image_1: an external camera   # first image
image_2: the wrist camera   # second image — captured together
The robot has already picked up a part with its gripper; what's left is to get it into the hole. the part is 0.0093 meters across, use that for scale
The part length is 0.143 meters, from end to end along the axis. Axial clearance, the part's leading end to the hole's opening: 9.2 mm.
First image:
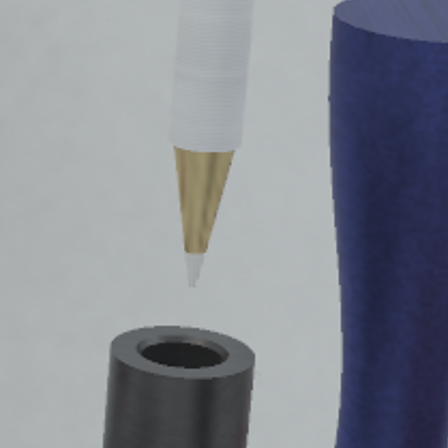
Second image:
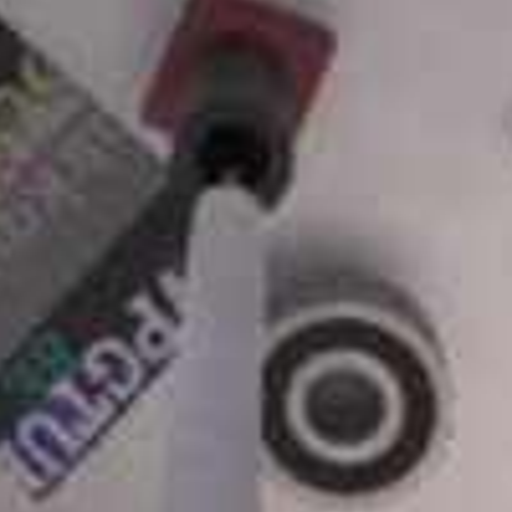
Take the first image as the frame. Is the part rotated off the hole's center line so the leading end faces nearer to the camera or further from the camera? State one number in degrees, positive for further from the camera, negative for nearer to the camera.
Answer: 0
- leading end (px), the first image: [192, 286]
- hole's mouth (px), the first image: [182, 351]
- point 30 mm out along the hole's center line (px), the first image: [201, 134]
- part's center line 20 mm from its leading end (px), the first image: [204, 140]
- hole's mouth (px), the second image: [232, 161]
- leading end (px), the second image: [230, 175]
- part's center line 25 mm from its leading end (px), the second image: [227, 232]
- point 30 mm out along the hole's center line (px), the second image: [228, 226]
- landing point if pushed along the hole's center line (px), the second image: [232, 157]
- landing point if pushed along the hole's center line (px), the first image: [186, 351]
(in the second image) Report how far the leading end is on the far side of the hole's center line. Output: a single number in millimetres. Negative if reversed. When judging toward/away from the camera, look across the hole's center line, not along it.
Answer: -1
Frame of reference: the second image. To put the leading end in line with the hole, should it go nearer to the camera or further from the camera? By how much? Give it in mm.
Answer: 1 mm further
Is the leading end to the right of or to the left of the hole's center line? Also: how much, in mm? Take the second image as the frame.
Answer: 0 mm
